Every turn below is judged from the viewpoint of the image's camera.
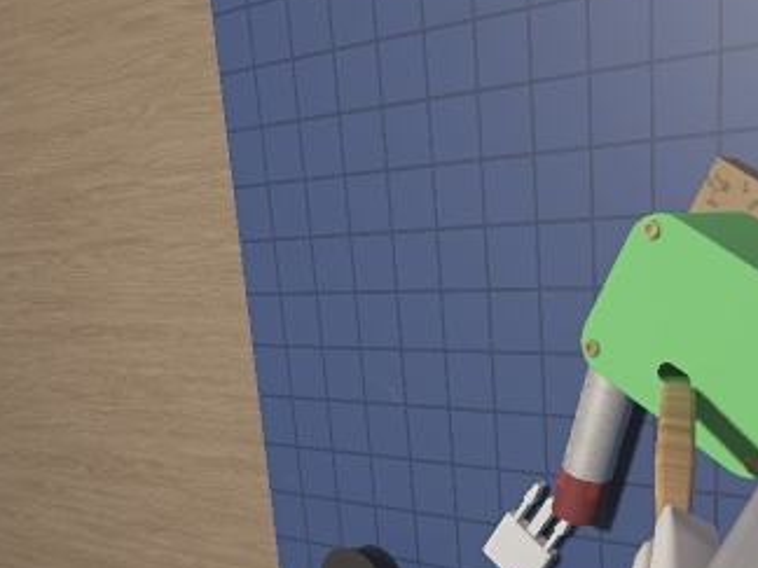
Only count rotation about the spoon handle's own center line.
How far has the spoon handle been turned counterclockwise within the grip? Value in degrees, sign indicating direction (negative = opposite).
19
